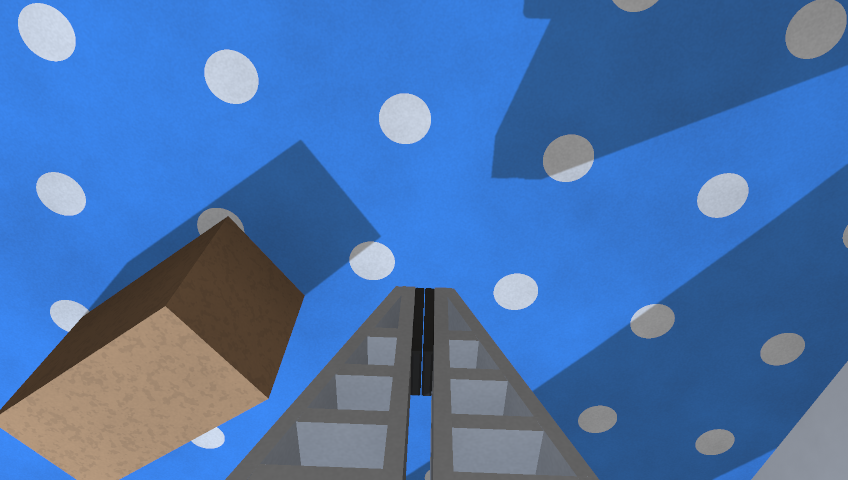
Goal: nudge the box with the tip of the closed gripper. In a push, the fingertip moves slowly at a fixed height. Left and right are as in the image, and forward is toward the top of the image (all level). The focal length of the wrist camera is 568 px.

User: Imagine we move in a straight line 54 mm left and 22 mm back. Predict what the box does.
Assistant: It slides along with almost no turn.
